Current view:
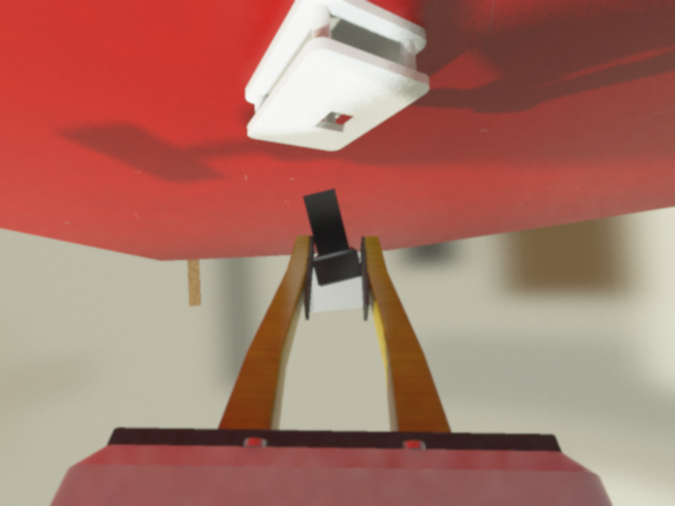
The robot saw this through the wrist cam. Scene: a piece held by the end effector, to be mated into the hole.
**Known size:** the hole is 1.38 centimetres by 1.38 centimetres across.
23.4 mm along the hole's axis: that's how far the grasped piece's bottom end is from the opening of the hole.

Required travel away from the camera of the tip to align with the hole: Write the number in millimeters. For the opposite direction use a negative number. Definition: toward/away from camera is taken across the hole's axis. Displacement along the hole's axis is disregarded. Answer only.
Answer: -13.8
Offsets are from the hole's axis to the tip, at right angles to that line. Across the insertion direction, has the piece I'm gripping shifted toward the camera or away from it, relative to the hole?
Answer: It has shifted away from the camera.
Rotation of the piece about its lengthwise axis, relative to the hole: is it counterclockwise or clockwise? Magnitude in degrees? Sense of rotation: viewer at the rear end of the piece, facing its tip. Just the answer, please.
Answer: counterclockwise, 32 deg
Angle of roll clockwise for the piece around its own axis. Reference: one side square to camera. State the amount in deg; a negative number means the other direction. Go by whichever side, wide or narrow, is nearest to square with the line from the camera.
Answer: 0
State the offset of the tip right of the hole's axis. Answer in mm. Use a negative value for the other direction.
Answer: -9.0
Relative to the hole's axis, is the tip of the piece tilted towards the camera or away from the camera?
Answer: towards
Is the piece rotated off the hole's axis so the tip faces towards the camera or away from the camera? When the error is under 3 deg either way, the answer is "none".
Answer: towards
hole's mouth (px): (337, 122)
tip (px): (319, 194)
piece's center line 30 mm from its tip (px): (336, 263)
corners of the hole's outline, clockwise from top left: (312, 126), (331, 110), (363, 118), (343, 132)
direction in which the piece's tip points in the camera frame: [-0.24, -0.97, -0.06]
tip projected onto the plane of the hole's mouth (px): (315, 138)
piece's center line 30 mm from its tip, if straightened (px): (323, 266)
